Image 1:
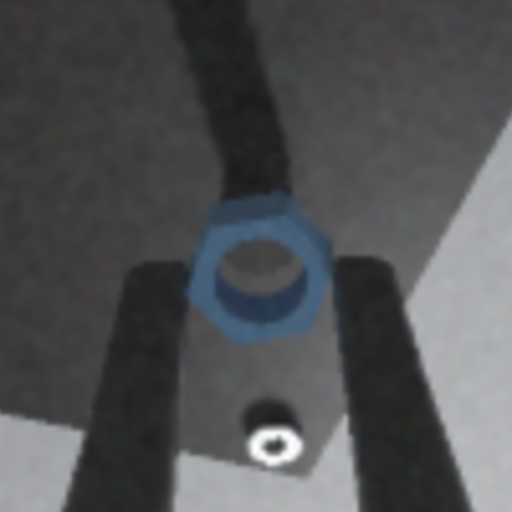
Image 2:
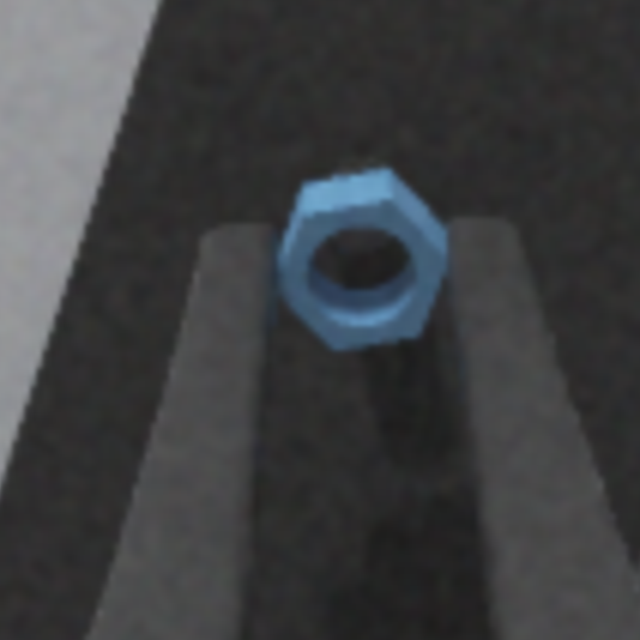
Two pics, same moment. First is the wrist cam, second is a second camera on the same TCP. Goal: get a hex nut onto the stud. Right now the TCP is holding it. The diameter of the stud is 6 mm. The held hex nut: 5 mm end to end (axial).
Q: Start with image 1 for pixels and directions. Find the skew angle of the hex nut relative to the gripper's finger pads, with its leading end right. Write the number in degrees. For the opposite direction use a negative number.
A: 0
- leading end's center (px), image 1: (259, 253)
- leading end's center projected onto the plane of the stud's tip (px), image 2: (360, 237)
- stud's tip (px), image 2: (360, 210)
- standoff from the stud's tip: 3 mm
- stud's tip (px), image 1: (259, 249)
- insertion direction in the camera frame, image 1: [-0.02, -0.66, 0.75]
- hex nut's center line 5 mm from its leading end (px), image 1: (260, 281)
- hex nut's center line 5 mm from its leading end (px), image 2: (361, 275)
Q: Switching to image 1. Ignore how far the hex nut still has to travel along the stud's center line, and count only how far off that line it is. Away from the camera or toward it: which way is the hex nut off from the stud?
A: toward
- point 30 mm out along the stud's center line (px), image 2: (360, 271)
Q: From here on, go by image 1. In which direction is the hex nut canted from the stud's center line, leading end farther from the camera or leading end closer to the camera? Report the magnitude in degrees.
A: farther, 18 degrees
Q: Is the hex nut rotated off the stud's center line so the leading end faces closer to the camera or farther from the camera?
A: farther
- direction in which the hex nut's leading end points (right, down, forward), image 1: [-0.01, -0.40, 0.92]
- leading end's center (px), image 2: (360, 242)
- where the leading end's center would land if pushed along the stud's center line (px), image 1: (259, 232)
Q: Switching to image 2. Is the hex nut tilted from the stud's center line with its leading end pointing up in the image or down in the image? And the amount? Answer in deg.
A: up, 18 degrees
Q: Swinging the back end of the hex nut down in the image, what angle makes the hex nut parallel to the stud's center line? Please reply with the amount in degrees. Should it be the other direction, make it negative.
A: -18
